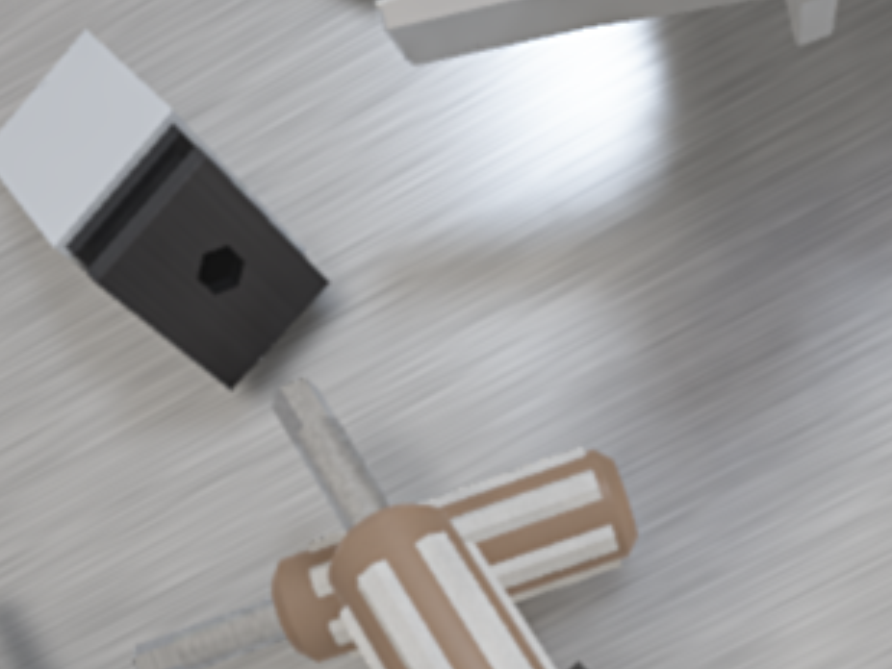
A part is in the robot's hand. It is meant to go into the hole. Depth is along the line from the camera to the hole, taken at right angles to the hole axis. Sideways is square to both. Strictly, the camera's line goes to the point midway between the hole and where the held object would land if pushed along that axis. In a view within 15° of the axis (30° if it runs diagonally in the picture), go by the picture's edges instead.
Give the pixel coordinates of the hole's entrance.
(221, 270)
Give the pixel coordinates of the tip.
(292, 394)
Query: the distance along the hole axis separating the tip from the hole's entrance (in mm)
31.8 mm
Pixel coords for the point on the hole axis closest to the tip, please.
(295, 349)
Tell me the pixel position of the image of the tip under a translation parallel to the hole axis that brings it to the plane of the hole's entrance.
(220, 314)
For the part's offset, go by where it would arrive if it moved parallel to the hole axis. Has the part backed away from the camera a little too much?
Yes
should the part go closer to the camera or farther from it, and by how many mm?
closer to the camera, 6.8 mm
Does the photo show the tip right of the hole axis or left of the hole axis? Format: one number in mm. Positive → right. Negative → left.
-5.8
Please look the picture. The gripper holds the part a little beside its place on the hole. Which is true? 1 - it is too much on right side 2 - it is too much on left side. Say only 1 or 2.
2
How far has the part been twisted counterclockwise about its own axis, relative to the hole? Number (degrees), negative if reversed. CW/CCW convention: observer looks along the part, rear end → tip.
1.4
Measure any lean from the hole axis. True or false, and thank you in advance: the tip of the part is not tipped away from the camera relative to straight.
True
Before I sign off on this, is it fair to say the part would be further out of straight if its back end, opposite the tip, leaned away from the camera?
Yes
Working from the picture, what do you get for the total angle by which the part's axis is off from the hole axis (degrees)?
16.5°
